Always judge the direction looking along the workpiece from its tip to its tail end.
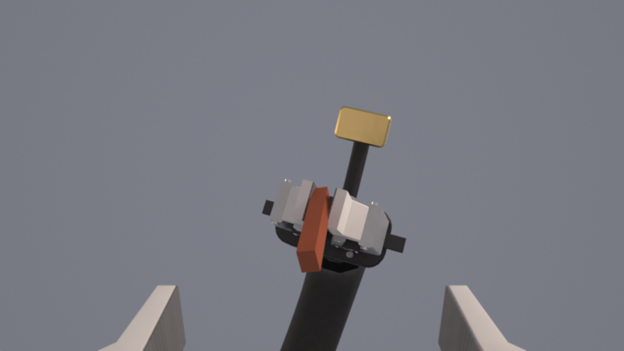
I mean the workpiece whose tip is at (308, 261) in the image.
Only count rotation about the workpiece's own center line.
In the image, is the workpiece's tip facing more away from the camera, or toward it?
toward
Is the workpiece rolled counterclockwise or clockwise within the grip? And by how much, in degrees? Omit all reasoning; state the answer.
counterclockwise, 20°
